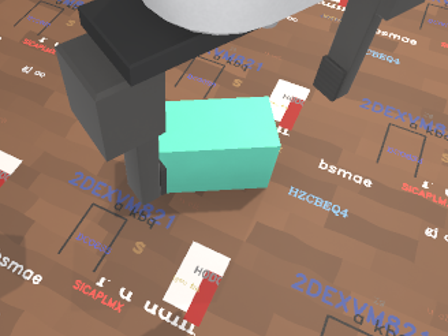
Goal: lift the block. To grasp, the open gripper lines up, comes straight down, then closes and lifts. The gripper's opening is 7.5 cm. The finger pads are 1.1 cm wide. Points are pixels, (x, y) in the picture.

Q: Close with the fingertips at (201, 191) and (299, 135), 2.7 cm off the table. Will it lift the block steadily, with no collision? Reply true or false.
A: false
